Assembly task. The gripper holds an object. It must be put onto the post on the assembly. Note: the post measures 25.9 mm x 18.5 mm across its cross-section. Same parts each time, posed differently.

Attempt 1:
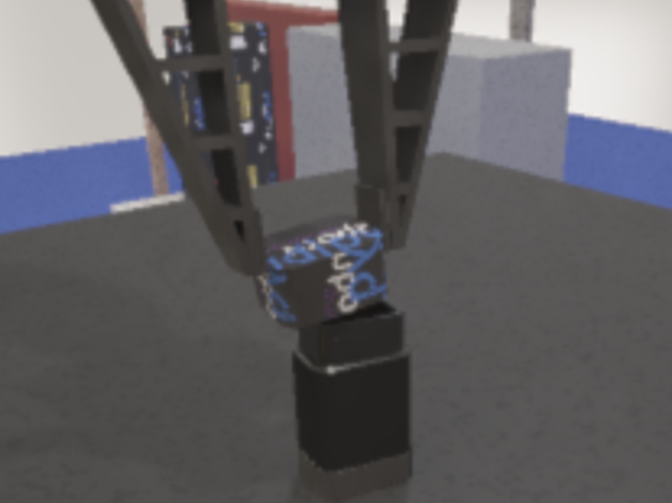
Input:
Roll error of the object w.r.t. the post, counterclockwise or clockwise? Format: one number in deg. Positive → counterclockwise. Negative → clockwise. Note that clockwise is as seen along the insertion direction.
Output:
3
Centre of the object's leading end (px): [323, 298]

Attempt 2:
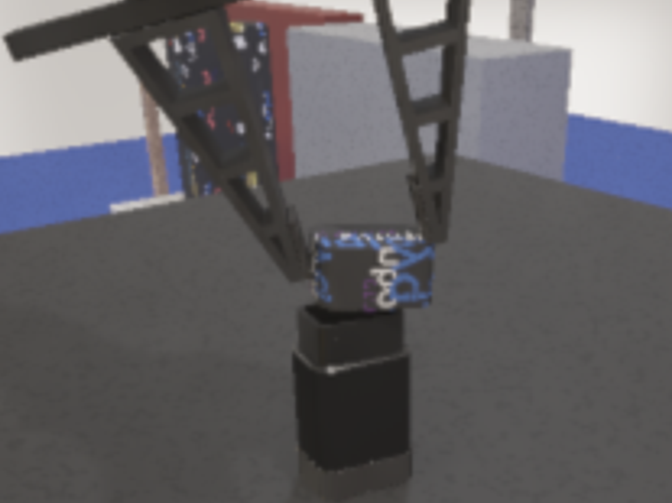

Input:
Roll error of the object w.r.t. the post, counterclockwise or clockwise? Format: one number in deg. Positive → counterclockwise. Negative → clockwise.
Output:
-12
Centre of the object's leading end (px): [369, 295]

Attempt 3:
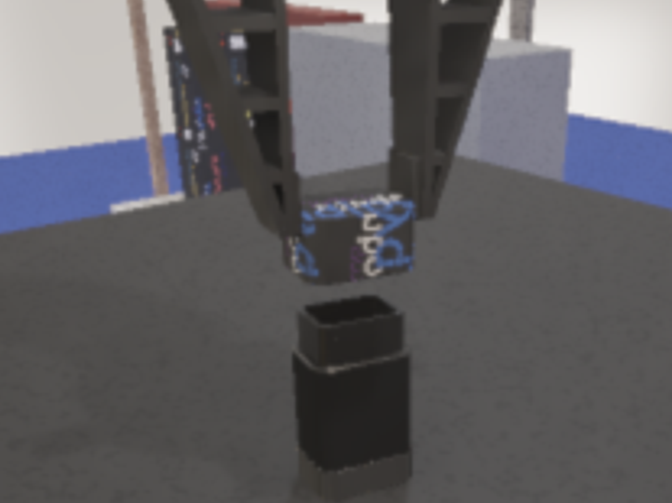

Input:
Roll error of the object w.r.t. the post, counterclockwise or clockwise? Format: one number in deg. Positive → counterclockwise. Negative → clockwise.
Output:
0
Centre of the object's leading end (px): [348, 265]

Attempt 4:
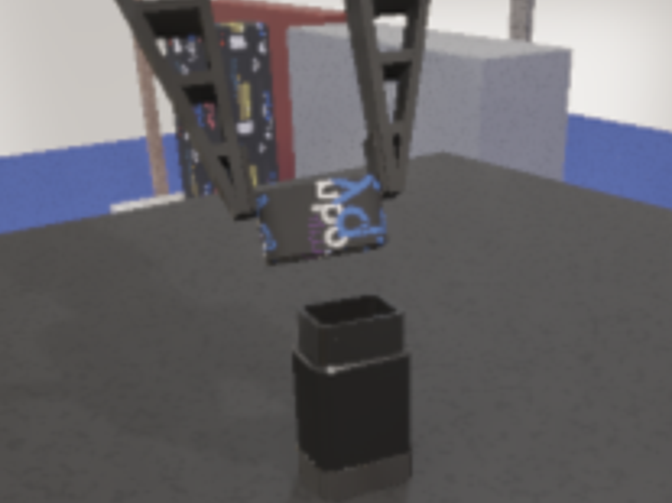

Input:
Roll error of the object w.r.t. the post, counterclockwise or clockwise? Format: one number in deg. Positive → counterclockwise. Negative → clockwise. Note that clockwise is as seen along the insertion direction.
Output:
-14
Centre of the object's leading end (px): [326, 254]

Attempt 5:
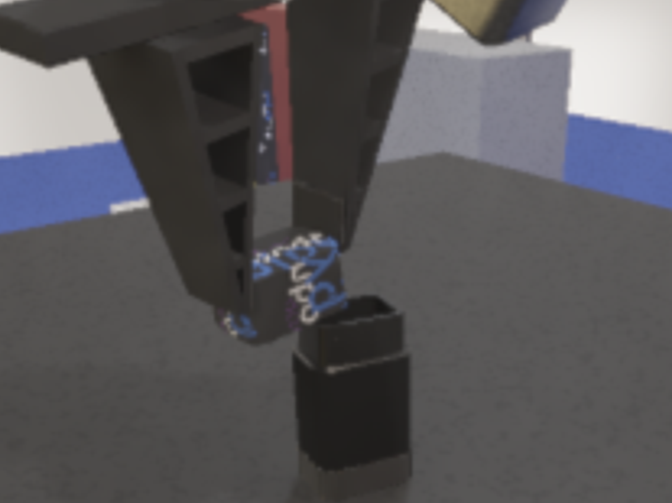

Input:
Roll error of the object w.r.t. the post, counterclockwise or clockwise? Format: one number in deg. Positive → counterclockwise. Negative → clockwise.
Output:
10
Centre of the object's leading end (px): [282, 313]

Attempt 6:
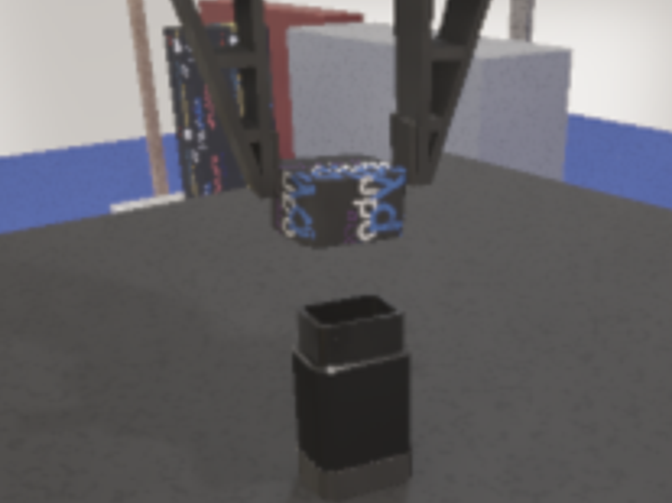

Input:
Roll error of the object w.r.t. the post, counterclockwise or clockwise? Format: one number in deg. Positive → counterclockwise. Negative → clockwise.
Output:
8
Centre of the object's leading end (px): [337, 230]

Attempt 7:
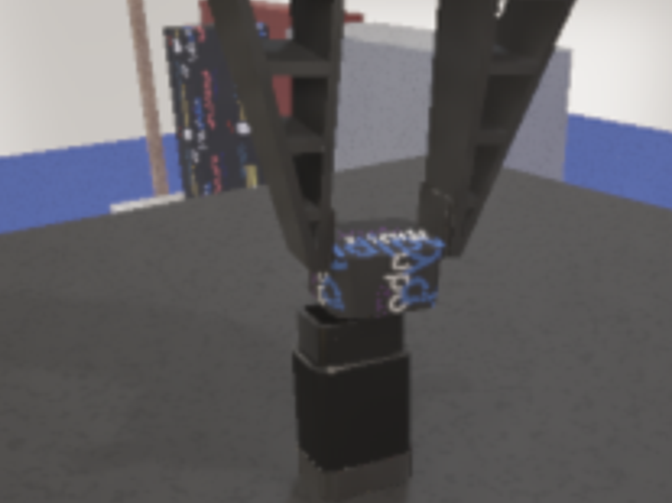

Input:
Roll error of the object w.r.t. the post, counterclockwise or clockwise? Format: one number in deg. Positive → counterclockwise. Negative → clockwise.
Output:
0
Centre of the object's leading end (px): [371, 296]

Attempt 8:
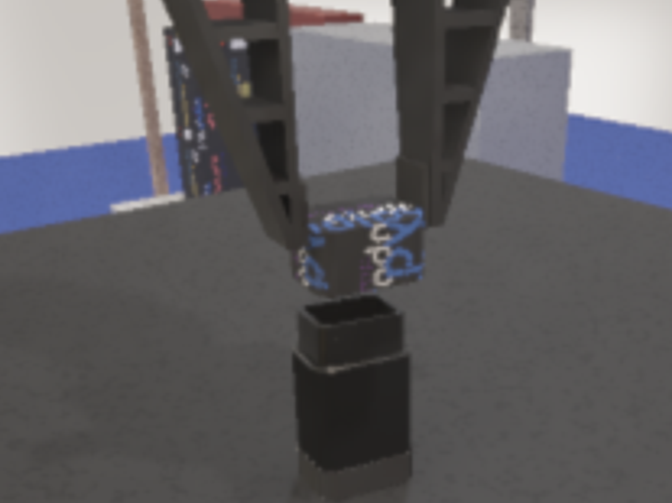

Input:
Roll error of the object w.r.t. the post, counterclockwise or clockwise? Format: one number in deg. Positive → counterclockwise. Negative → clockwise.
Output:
0
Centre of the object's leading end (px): [358, 275]
